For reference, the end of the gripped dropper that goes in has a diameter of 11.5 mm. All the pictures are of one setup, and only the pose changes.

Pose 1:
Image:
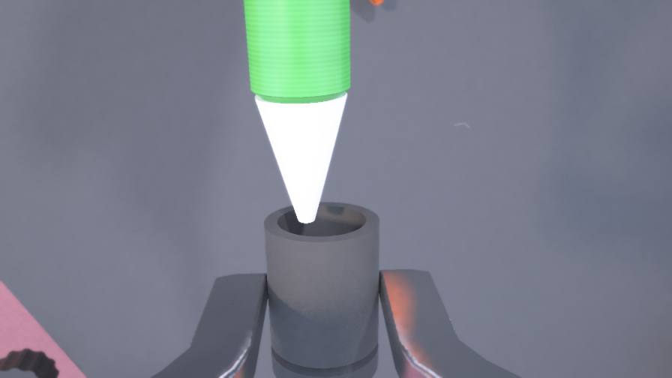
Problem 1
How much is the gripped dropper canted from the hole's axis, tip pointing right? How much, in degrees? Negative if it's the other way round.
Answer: 0

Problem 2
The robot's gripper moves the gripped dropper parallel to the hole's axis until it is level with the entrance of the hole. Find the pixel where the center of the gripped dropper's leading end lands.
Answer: [306, 221]

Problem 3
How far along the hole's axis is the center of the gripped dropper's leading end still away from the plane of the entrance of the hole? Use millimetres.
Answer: 0.3 mm

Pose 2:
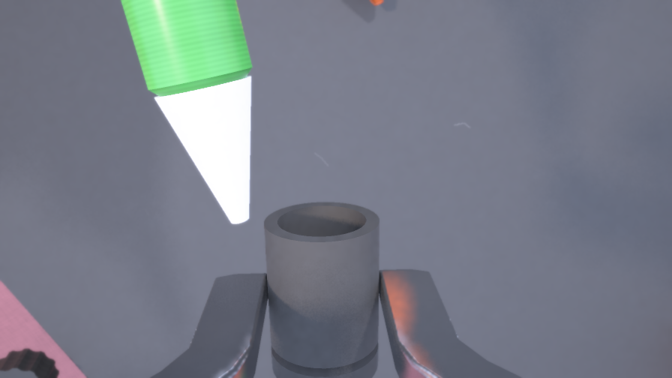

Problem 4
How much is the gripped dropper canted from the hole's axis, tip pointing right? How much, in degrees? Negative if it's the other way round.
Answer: 11

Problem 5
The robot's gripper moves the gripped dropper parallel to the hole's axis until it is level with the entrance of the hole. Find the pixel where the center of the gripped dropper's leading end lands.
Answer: [241, 234]

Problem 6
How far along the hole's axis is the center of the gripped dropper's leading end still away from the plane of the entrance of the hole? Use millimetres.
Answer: 2.0 mm

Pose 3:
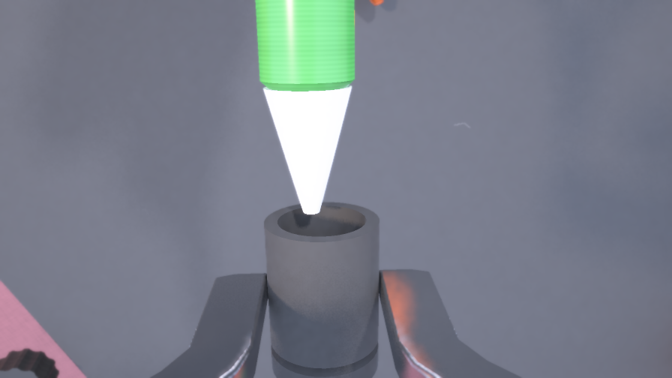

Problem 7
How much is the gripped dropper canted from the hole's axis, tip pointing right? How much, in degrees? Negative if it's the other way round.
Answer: 0

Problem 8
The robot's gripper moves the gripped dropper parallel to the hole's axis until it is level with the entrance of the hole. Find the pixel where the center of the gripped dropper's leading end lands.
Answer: [311, 217]

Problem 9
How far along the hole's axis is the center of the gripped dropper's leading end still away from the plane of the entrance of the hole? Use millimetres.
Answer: 0.8 mm

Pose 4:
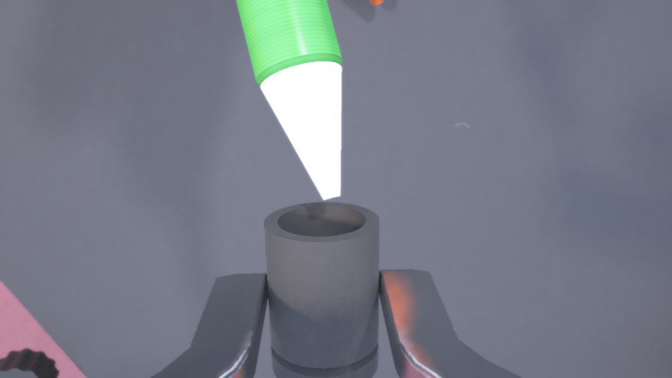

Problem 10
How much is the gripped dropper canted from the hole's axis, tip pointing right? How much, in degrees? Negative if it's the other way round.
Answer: 13

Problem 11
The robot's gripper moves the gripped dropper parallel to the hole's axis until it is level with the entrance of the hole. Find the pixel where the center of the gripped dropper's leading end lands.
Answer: [332, 220]

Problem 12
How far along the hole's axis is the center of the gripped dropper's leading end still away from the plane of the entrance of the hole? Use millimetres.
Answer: 3.2 mm

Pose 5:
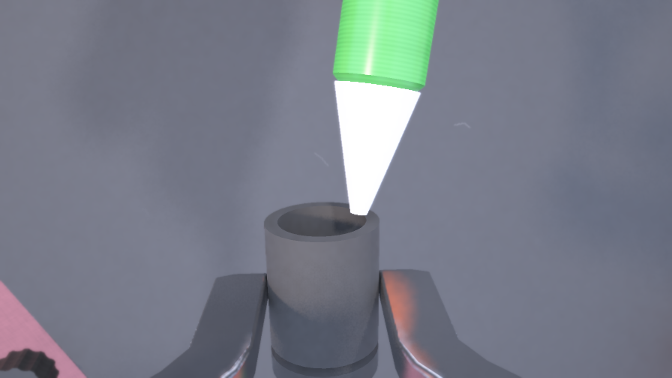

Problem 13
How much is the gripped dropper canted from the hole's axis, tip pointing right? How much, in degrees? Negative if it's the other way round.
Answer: -9

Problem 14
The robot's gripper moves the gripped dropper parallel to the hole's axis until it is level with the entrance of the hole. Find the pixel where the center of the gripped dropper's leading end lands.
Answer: [358, 219]

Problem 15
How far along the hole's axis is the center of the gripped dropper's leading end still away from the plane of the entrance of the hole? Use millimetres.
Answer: 0.9 mm

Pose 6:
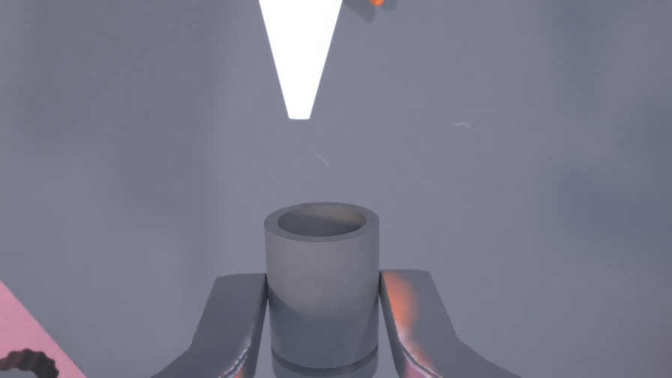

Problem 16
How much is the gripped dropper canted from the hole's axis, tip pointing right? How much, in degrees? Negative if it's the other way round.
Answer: -2

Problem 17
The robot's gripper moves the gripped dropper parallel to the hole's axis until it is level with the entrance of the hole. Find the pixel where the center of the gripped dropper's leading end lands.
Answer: [303, 235]

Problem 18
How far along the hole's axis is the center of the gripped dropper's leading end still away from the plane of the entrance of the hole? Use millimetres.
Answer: 15.1 mm

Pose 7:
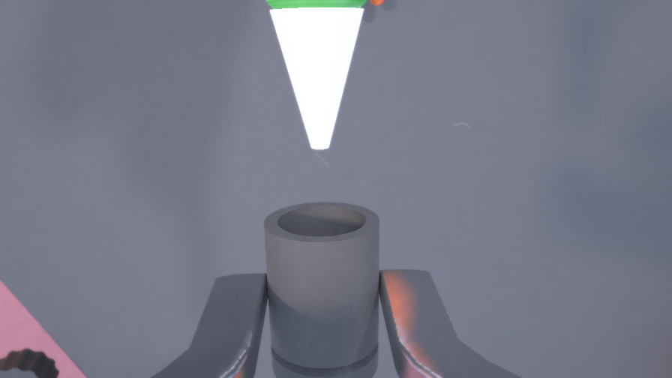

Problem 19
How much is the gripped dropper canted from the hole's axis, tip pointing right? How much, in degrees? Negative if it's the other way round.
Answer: 0

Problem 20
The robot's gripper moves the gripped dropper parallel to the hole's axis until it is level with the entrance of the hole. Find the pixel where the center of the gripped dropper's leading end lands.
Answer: [321, 219]

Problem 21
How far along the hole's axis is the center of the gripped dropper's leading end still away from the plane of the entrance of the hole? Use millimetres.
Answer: 10.3 mm

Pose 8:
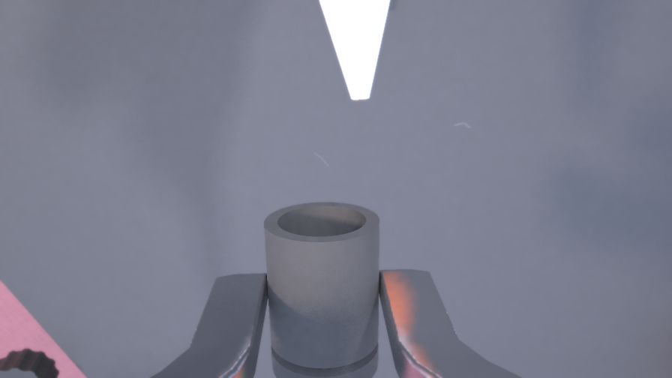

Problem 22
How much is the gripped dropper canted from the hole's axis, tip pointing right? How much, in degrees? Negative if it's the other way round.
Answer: 3

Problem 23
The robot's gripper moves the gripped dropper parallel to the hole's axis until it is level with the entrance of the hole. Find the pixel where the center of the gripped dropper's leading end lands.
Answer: [360, 215]

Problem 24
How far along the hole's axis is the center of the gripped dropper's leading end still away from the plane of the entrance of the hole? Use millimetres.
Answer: 16.5 mm
